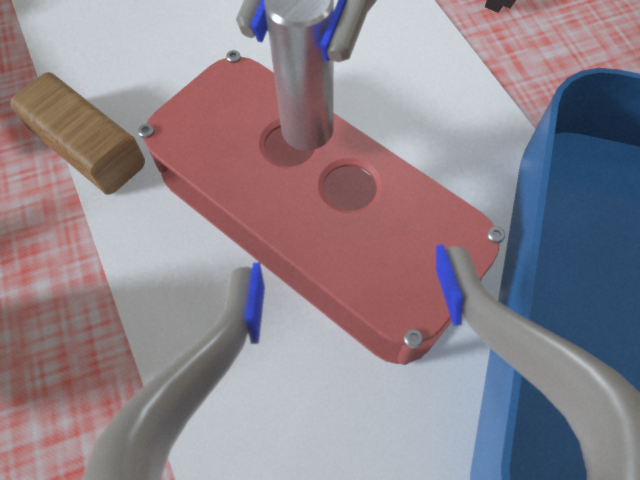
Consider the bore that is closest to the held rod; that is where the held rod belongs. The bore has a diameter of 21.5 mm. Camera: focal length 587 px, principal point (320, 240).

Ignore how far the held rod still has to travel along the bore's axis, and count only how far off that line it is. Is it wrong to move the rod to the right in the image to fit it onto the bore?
Yes

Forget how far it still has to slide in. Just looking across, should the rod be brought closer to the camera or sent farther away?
farther away

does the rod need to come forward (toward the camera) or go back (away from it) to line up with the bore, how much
back, 2.9 mm
